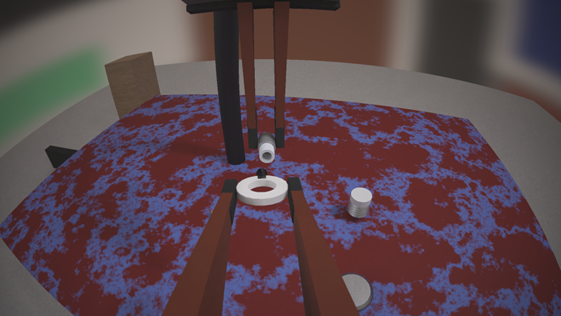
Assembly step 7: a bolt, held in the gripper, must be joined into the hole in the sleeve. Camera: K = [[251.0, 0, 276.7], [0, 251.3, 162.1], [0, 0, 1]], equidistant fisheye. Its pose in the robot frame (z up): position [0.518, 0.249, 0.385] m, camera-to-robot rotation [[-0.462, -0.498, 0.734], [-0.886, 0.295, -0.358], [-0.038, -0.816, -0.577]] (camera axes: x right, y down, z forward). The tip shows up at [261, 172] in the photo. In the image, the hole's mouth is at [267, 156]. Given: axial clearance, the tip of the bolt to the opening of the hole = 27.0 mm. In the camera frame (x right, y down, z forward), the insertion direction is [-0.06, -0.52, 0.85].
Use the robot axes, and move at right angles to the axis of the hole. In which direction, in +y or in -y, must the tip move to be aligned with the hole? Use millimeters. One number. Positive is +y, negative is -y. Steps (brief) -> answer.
Move right ≈ 4.5 mm, along [-0.41, -0.91, -0.05]
Move away from the camera ≈ 2.1 mm, along [-0.04, 0.07, -1.00]
y: 4.5 × -0.91 + 2.1 × 0.07 = -3.9 mm
Final answer: -3.9
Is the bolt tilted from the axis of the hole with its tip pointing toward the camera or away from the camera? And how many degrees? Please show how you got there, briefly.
If it were straight, the bolt would be seen about 34° from end-on
It's seen about 23° from end-on
Its back end leans 34 - 23 = 11° toward the camera, so its tip points away from the camera
Final answer: away, 11°
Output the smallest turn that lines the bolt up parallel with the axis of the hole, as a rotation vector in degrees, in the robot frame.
[-5, -10, -1]
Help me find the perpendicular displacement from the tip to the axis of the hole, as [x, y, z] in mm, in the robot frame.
[-1.9, -3.9, -2.3]
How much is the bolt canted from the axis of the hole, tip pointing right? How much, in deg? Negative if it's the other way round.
-1
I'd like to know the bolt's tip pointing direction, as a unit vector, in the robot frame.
[0.89, -0.38, -0.25]
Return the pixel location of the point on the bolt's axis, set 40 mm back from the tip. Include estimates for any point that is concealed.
[262, 199]
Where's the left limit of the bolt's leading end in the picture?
[256, 172]
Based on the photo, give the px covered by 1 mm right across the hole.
1.2
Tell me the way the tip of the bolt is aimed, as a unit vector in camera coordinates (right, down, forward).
[-0.07, -0.35, 0.93]
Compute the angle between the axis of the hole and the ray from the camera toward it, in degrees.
30°
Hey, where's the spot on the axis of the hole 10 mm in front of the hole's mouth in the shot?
[267, 162]
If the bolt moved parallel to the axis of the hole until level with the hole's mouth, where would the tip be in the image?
[261, 154]
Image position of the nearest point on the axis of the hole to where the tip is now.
[267, 174]
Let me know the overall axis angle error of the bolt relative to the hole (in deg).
11°
